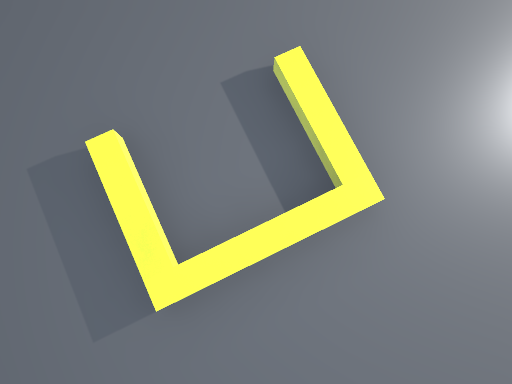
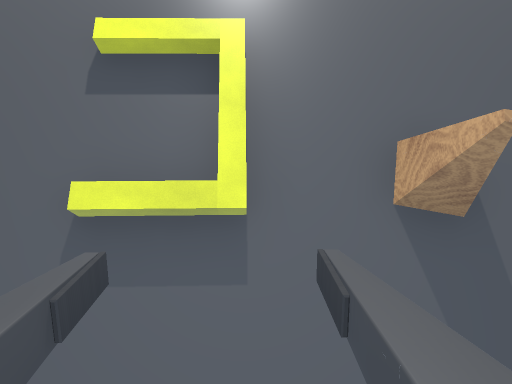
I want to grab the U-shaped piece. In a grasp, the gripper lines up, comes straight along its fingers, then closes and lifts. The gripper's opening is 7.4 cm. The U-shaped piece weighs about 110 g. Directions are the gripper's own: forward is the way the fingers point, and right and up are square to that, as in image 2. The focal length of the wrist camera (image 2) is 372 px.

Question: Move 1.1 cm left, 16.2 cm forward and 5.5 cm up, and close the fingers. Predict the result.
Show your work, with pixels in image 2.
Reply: Open fingertips: (164, 112) and (262, 112)
Their height above the table: 1.1 cm
Way in: clear.
The fingers overlap it by 1.2 cm from their tips.
Width at the pads: 1.9 cm
Once gripped, the pads press on it head-on.
Weight: about 110 g
Center of mass: (189, 111)
The pads can hold that.
Answer: It's held firmly, and lifts cleanly.

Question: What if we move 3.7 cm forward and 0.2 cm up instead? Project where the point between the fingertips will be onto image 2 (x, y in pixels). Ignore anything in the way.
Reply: (219, 229)

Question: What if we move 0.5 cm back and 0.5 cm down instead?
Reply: (212, 285)

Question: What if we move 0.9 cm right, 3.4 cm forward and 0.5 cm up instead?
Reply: (239, 224)

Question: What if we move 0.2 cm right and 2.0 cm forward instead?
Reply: (221, 246)
